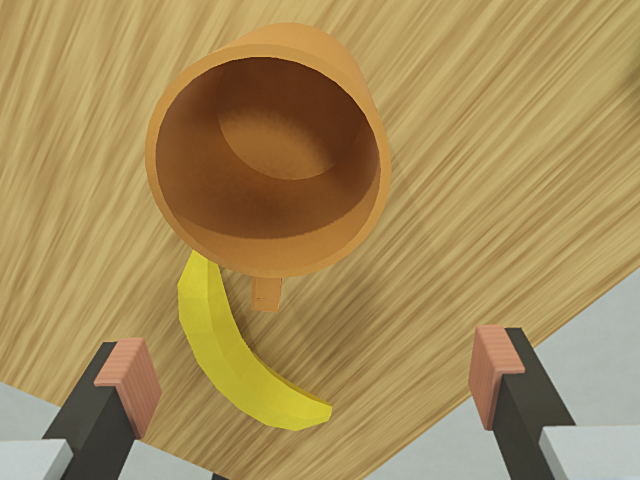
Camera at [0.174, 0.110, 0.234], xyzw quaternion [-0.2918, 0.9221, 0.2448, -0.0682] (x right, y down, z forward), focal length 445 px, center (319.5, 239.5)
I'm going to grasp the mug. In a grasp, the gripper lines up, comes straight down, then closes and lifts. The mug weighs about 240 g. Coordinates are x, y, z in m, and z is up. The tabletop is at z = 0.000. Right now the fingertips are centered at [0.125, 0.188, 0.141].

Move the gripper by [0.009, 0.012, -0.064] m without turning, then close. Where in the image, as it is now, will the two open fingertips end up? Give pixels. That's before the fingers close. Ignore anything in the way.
[174, 259] and [390, 250]

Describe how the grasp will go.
It's held firmly, and lifts cleanly.

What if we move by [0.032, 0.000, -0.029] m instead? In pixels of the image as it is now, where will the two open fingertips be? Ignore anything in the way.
[93, 258] and [371, 246]

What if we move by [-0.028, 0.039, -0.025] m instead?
[200, 406] and [433, 399]

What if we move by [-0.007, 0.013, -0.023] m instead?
[180, 347] and [440, 338]

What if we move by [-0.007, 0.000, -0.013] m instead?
[189, 345] and [476, 335]
